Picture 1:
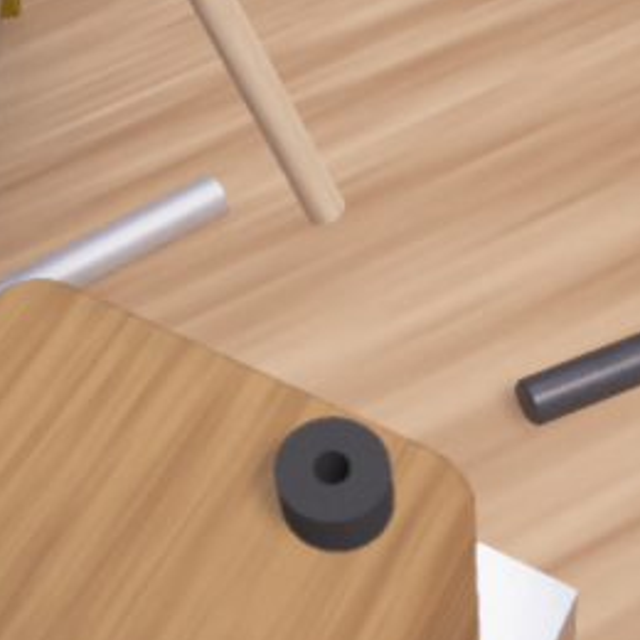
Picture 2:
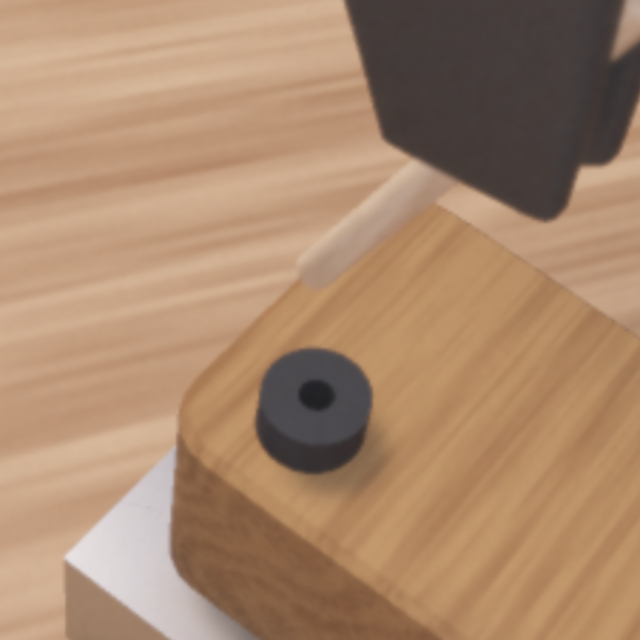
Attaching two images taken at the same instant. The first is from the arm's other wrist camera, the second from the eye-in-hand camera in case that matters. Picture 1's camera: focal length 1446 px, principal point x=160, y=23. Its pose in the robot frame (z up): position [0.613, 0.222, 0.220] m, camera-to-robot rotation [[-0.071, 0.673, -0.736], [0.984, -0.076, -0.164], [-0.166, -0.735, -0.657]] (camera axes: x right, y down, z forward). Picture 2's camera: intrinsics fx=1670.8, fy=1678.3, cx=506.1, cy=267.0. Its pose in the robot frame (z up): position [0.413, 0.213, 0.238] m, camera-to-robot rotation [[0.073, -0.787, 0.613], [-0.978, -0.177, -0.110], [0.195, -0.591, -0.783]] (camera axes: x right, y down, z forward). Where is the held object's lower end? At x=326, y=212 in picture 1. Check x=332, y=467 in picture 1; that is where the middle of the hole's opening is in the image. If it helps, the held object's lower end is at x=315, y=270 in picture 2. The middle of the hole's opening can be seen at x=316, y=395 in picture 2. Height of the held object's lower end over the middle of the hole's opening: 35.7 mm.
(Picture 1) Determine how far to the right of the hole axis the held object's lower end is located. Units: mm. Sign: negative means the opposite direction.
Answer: 3.6
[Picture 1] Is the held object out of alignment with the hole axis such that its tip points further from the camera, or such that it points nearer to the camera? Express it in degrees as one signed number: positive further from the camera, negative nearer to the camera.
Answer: -16
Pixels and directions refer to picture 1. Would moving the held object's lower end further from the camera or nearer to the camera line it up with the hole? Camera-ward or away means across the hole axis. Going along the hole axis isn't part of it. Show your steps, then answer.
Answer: Picture 1: tip at x=326, y=212, hole at x=332, y=467
Picture 2: tip at x=315, y=270, hole at x=316, y=395
Let g be the gap along the axis, d the offset away from picture 1's camera, and s the offset to the right in picture 1
s ≈ 3.6 mm
In picture 1 it looks 25.1 mm out along the axis: 0.51 g + 0.86 d - 0.02 s = 25.1
In picture 2 it looks 12.2 mm out along the axis: 0.54 g - 0.83 d - 0.11 s = 12.2
Solving: g = 35.7 mm, d = 8.1 mm
Answer: Nearer
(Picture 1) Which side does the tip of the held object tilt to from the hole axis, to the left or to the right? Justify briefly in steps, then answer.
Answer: Tip at x=326, y=212
20 mm back along its center line: x=244, y=59
If it were straight, that would be at x=307, y=75
The difference has a component of 60.3 px to the left
At about 10.36 px/mm, that's 60.3 / 10.36 = 5.8 mm
Its top leans asin(5.8 / 20) = 17° that way, so its tip points to the right
Answer: Right
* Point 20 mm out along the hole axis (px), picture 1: x=315, y=368
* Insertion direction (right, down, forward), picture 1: [0.17, 0.74, 0.66]
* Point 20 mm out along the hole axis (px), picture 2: x=336, y=298
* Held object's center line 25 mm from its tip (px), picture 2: x=423, y=180
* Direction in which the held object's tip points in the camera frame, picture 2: [-0.47, 0.31, 0.82]
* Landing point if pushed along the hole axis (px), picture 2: x=283, y=450
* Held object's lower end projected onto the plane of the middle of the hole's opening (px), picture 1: x=353, y=404
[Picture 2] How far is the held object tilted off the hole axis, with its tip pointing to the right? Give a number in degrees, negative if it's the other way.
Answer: -19
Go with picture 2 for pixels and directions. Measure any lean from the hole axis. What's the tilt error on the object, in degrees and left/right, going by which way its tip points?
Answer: 19° left
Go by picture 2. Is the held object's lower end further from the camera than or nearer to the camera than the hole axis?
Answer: Nearer
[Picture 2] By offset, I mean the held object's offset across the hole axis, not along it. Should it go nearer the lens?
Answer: No
